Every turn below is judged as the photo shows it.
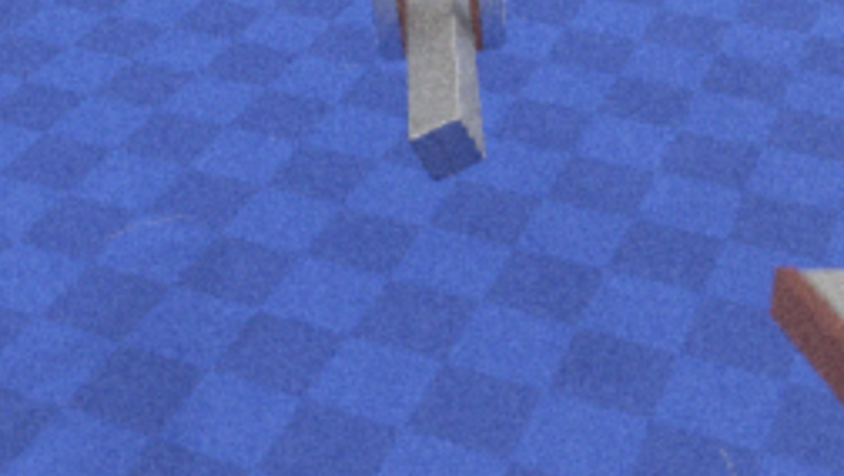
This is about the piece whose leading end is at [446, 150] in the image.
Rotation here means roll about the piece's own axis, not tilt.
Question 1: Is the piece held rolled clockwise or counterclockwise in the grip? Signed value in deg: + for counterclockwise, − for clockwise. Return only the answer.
+21.3
